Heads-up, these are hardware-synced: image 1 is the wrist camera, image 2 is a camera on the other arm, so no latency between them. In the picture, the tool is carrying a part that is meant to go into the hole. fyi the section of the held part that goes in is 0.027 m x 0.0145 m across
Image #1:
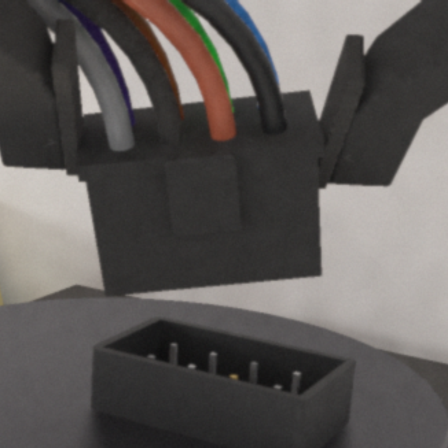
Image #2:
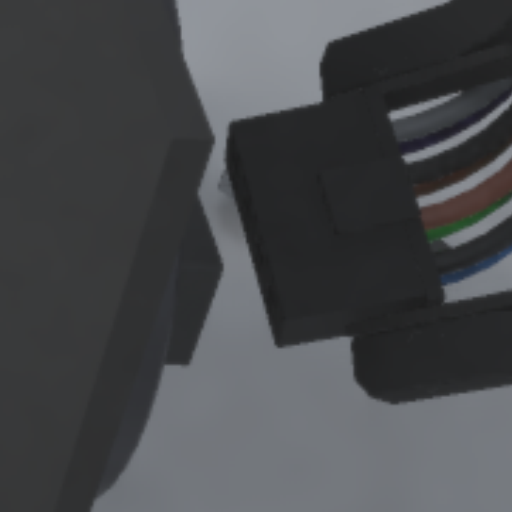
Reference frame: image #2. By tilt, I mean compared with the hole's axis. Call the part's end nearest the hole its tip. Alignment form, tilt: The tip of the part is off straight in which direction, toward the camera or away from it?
The tip is off straight by 13° away from the camera.

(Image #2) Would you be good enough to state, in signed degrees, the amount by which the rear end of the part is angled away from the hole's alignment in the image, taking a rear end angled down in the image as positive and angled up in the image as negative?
-14°

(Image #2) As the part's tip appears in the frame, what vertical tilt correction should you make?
Tip tilted up

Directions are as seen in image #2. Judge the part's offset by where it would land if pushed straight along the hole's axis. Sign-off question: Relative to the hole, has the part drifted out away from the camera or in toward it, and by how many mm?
Out away from the camera, 5.5 mm
